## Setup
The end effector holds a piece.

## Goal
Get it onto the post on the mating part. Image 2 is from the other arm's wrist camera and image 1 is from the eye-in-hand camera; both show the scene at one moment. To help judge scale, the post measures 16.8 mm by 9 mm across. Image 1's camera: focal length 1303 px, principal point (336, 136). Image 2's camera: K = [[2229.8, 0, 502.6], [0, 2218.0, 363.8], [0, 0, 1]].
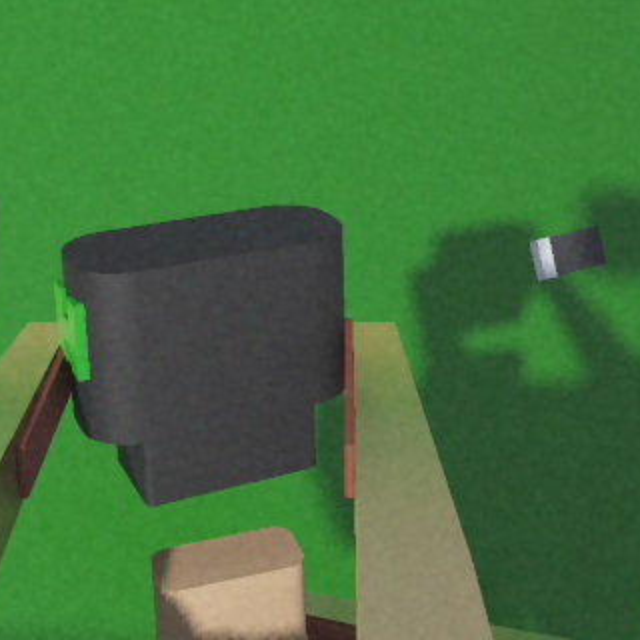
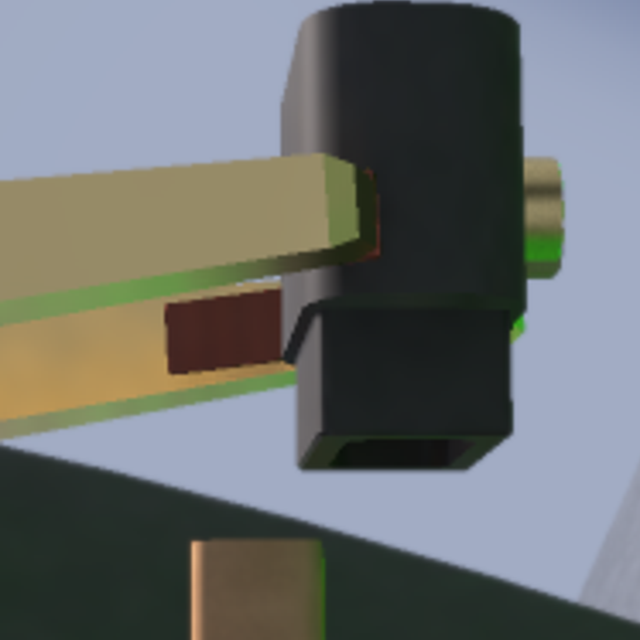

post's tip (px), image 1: (227, 557)
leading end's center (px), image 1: (216, 463)
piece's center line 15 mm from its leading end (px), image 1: (210, 348)
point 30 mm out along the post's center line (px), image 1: (215, 314)
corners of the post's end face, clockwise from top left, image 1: (147, 552), (286, 524), (308, 563), (163, 594)
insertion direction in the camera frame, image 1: [0.02, 0.97, 0.25]
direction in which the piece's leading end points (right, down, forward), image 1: [0.02, 0.97, 0.25]
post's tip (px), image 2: (260, 549)
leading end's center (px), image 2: (399, 454)
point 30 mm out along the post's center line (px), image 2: (258, 150)
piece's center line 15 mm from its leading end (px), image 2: (396, 253)
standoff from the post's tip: 6.6 mm
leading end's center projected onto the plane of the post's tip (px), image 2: (400, 545)
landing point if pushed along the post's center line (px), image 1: (218, 512)
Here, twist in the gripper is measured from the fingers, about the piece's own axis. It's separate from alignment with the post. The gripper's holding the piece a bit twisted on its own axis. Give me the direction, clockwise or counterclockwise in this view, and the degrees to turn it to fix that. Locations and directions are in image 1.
Clockwise, 25°
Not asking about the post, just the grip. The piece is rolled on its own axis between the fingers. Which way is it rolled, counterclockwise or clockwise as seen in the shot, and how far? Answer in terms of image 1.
Counterclockwise, 25°
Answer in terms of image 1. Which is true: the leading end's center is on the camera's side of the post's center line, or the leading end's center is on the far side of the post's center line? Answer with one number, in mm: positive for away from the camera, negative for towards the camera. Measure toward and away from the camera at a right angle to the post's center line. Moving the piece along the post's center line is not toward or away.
10.2
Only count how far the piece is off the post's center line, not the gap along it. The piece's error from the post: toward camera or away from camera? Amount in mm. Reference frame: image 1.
Away from camera, 10.2 mm.
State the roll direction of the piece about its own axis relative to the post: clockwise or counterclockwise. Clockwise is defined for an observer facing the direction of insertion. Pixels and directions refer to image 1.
counterclockwise
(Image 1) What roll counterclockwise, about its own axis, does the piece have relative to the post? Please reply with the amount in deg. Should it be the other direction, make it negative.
6
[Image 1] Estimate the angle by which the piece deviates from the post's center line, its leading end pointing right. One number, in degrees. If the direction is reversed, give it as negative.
0
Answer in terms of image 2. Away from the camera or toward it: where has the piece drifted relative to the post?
Toward it
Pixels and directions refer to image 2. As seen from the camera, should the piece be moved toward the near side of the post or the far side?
far
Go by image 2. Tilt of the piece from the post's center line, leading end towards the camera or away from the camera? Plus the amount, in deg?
0°
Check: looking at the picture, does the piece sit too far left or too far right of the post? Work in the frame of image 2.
Too far right
